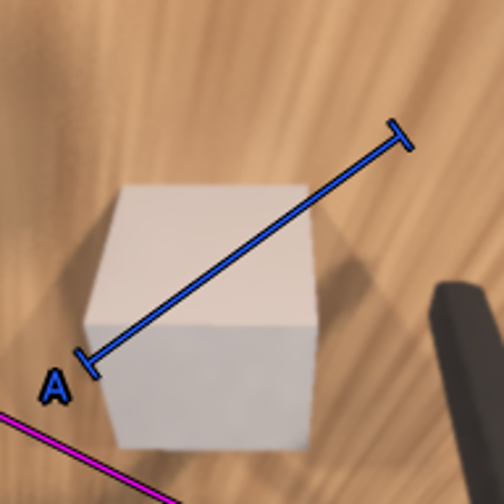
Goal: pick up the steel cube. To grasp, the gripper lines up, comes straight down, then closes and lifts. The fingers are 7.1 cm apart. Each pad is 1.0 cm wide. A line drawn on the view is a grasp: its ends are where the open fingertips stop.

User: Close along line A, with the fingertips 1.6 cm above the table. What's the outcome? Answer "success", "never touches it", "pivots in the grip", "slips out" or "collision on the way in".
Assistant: slips out
